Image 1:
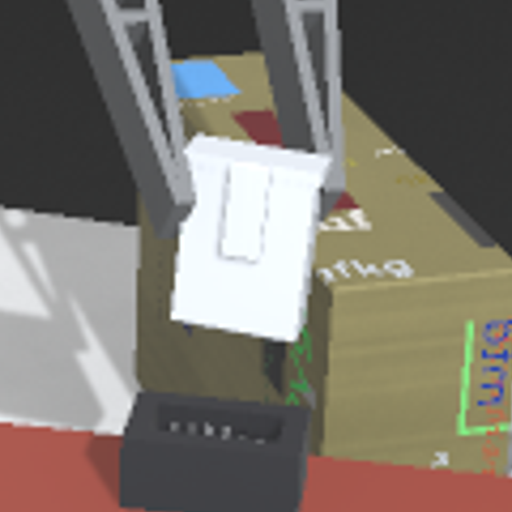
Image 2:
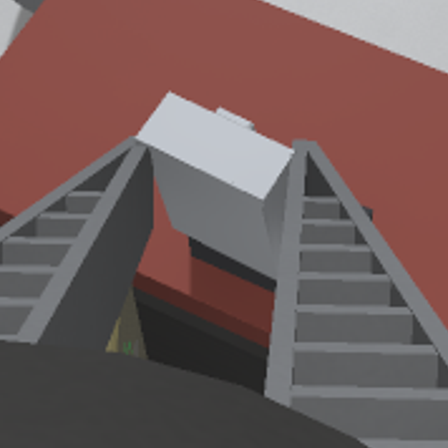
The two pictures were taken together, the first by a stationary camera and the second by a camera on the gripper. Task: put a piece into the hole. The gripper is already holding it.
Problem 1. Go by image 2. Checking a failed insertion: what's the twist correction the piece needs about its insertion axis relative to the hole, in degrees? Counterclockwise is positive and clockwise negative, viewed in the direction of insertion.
4°
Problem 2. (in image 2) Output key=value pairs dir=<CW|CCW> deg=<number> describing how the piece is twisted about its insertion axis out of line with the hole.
dir=CW deg=4
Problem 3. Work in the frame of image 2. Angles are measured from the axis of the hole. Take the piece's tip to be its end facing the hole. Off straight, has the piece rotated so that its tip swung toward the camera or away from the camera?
Away from the camera
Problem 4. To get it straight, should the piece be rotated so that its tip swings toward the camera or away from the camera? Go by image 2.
Toward the camera
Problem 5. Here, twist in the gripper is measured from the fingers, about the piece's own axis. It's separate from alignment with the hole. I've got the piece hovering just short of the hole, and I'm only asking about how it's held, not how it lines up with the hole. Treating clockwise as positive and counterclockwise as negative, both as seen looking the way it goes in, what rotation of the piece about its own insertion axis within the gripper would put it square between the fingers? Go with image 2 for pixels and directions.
-29°
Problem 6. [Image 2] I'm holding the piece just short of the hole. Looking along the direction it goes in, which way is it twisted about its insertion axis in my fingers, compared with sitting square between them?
Clockwise
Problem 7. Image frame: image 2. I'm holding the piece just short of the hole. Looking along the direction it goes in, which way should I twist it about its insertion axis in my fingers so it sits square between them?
Counterclockwise
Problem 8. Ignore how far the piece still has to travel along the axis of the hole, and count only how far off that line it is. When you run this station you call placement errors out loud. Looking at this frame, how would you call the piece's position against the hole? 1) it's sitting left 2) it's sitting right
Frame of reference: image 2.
1
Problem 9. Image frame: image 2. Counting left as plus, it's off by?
6.2 mm
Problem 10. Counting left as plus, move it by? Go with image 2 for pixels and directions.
-6.2 mm
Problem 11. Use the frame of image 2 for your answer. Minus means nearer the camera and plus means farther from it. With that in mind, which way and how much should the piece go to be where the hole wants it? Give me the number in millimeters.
+8.8 mm
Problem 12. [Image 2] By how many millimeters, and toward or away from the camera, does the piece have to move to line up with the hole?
8.8 mm away from the camera.
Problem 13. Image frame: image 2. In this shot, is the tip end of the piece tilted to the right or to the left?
It's tilted to the right.
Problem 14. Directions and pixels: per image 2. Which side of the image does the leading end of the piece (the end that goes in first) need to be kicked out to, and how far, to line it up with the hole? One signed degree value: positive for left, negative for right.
5°
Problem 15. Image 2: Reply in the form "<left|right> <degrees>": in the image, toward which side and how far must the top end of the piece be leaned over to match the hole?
right 5
